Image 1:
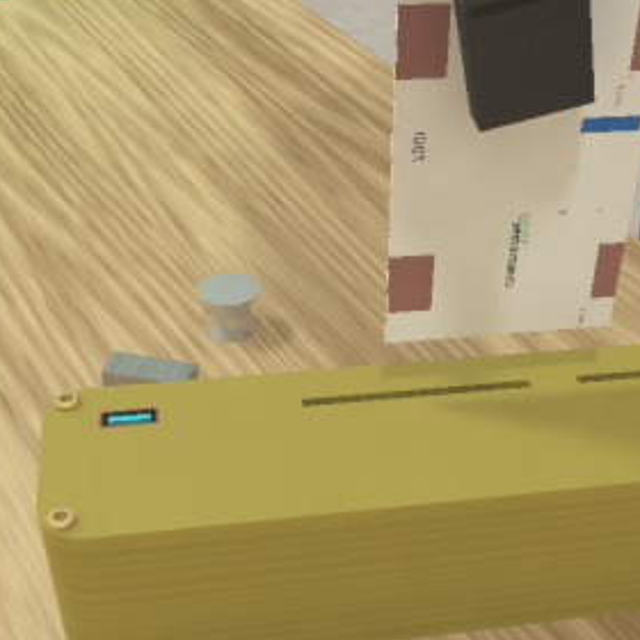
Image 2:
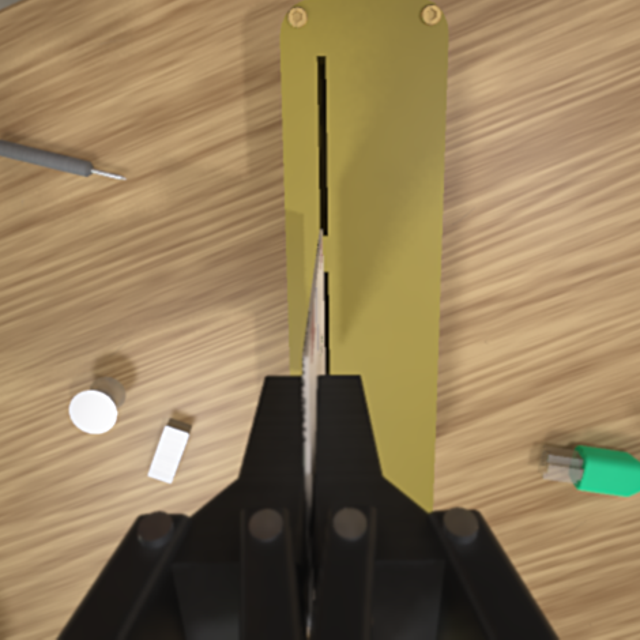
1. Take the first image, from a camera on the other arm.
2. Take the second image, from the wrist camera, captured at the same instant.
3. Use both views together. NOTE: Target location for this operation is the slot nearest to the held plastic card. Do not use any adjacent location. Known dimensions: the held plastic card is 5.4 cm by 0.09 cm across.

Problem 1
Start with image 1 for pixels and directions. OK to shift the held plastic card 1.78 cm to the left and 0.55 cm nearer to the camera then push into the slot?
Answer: Yes. It's already straight, so go ahead.
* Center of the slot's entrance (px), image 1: (418, 393)
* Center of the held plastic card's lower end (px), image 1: (498, 333)
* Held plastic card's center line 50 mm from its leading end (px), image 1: (521, 134)
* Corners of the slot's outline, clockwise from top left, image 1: (301, 399), (529, 380), (532, 387), (302, 406)
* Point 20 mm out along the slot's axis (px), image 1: (422, 324)
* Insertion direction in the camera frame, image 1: [-0.04, 0.75, 0.66]
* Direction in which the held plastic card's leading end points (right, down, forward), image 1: [-0.04, 0.75, 0.66]
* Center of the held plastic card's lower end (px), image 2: (322, 315)
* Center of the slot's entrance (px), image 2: (325, 351)
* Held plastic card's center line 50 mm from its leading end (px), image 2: (316, 399)
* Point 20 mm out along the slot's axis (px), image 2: (324, 379)
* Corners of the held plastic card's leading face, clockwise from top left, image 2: (319, 233), (322, 233), (325, 392), (322, 392)
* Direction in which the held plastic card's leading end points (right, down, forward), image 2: [0.02, -0.22, 0.98]
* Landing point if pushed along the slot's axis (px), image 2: (323, 298)
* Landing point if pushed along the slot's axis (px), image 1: (493, 385)
